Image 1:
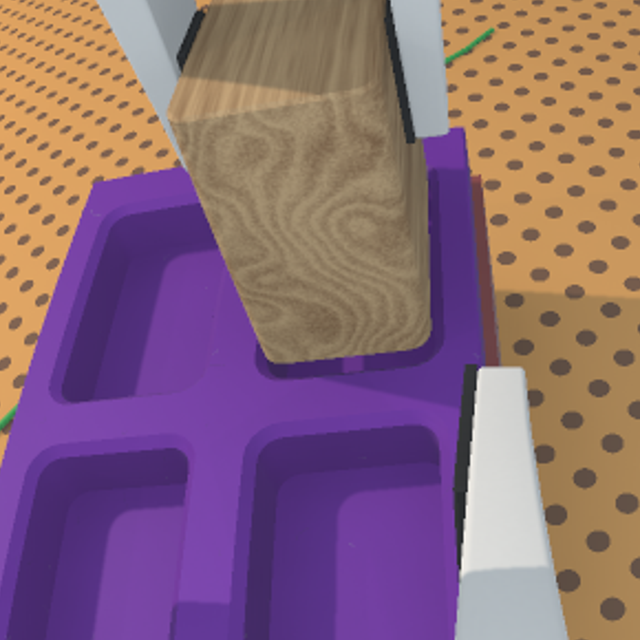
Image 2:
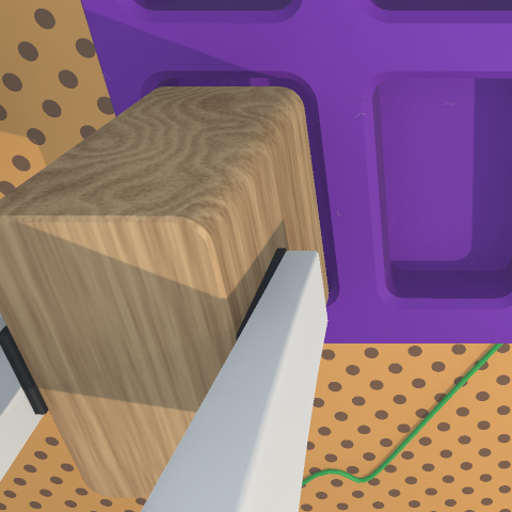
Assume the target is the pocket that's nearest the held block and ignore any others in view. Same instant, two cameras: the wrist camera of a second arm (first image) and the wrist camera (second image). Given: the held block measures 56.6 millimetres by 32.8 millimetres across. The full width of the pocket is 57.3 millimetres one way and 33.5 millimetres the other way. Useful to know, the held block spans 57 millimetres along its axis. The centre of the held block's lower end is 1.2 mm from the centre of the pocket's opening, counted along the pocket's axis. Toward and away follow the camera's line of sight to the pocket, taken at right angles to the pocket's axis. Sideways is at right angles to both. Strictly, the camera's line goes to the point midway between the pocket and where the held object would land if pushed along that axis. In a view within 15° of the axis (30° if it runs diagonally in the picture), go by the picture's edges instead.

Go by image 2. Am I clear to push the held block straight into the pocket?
Yes. It's lined up and straight, so slide it straight in.
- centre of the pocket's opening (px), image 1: [352, 258]
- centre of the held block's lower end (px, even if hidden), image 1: [351, 253]
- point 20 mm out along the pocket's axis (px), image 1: [332, 186]
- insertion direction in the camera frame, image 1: [0.06, 0.60, 0.79]
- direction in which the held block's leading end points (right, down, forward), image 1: [0.06, 0.61, 0.79]
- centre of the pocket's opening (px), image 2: [249, 203]
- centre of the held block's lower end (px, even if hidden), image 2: [247, 207]
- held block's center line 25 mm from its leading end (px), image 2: [210, 265]
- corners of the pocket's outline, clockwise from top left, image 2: [144, 80], [305, 80], [333, 302], [204, 302]
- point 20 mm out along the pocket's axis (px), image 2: [221, 247]
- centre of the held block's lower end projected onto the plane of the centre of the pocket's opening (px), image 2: [249, 204]
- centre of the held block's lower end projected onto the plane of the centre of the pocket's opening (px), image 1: [352, 257]
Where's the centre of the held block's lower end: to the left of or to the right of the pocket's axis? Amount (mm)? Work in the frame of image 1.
0 mm
